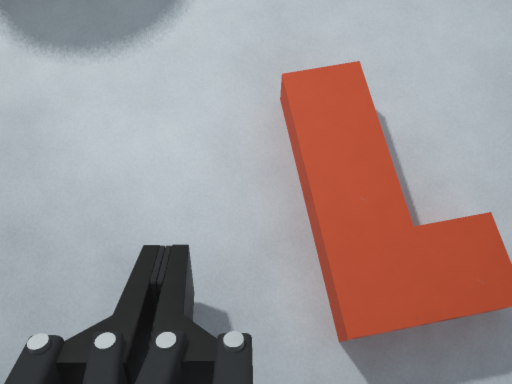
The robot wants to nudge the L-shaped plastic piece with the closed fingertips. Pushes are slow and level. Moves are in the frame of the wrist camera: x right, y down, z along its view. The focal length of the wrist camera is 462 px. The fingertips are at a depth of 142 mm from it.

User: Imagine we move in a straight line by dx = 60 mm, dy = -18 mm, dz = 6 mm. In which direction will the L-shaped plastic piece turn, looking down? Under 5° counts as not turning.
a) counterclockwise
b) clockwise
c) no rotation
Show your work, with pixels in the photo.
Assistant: The push goes from (169, 270) to (359, 209).
In the photo, it goes mostly right.
The center of mass is at (371, 208).
The push's line passes through the center of mass.
Pushing right, through the center of mass, slides it with almost no turn.
Answer: c
